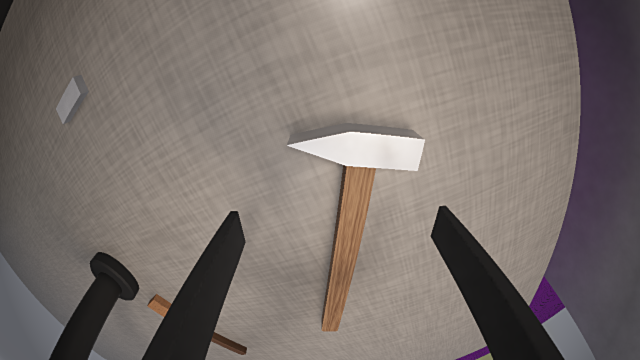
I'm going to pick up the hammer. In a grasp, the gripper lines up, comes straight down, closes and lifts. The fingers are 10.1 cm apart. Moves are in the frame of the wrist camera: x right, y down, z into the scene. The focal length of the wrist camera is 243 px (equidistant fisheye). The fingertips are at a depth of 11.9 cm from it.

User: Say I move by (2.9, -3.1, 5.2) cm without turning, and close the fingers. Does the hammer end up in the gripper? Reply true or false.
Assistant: true

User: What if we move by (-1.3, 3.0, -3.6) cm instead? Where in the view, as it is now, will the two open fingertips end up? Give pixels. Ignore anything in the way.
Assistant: (194, 310) and (436, 308)

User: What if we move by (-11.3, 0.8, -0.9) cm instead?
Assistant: (91, 228) and (213, 241)

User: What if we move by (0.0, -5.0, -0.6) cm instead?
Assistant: (238, 128) and (438, 126)

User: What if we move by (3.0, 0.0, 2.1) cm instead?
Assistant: (302, 222) and (460, 214)
